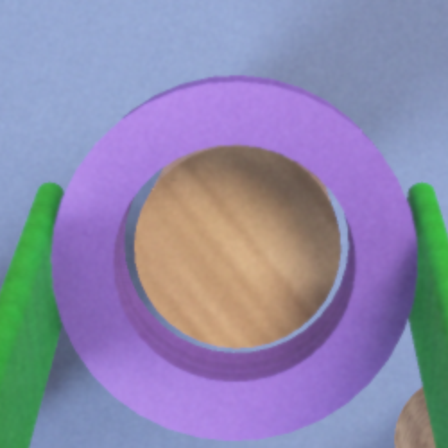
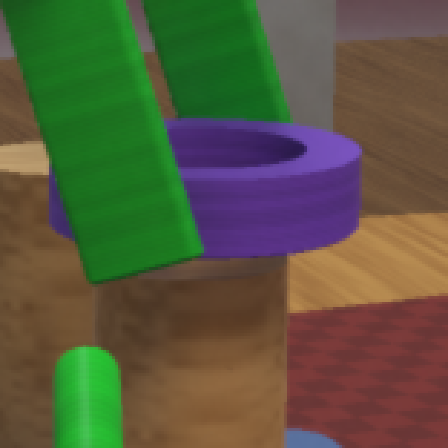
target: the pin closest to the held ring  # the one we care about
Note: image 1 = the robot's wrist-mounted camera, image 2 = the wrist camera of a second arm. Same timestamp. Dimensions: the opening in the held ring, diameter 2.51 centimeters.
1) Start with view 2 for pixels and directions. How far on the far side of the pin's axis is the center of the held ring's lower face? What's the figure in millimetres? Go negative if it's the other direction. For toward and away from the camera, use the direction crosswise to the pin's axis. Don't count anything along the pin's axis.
0

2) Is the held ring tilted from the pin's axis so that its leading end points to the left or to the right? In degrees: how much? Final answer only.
0 deg

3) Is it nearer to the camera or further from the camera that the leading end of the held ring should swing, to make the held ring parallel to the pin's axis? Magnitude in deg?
0 deg
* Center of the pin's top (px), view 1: (237, 248)
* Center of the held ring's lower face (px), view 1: (236, 243)
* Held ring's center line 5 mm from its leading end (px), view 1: (235, 254)
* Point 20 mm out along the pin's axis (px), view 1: (234, 295)
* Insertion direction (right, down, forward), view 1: [0.00, -0.11, 0.99]
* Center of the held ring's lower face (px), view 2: (203, 222)
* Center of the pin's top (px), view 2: (191, 256)
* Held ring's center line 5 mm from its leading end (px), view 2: (203, 182)
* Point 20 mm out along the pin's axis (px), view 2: (192, 96)
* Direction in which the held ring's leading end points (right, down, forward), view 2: [0.00, 0.98, 0.21]
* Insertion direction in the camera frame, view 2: [0.00, 0.98, 0.21]
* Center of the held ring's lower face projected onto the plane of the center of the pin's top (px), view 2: (202, 257)
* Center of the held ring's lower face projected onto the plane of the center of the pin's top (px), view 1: (236, 235)
